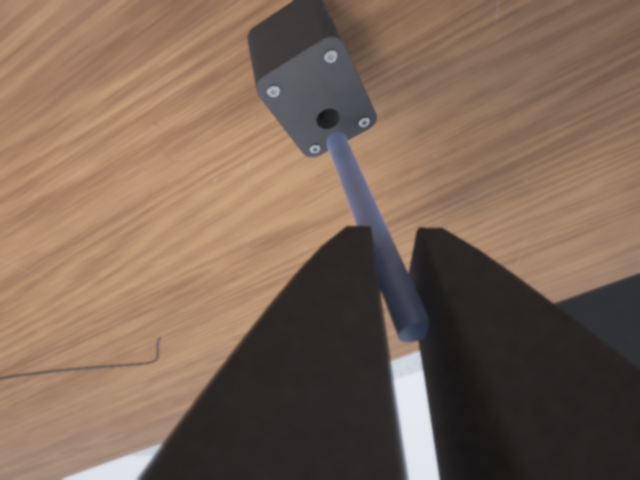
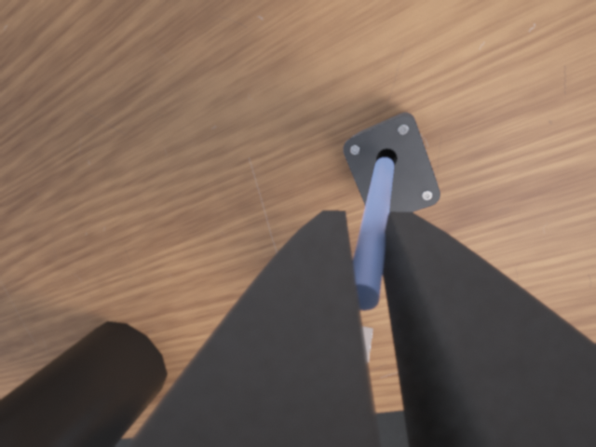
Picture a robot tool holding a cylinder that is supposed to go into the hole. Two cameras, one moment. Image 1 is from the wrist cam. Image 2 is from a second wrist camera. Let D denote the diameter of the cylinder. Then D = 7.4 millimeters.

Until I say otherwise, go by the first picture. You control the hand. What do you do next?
Tilt the cylinder's back end 10° away from the camera, pivoting on its tip. Move the cylinder 0.0007 m away from the camera. Then push it straight in.
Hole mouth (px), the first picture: (328, 119)
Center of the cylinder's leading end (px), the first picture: (336, 141)
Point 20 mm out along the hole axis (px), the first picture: (340, 154)
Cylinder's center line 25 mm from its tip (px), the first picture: (353, 183)
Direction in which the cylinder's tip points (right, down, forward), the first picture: [-0.19, -0.69, 0.70]
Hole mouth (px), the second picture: (386, 158)
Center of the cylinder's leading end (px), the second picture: (384, 166)
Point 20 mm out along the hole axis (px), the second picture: (383, 167)
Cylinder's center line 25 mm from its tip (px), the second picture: (379, 193)
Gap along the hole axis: 0.0140 m
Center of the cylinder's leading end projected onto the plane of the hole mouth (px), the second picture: (386, 160)
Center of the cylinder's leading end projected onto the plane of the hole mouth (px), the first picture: (327, 117)
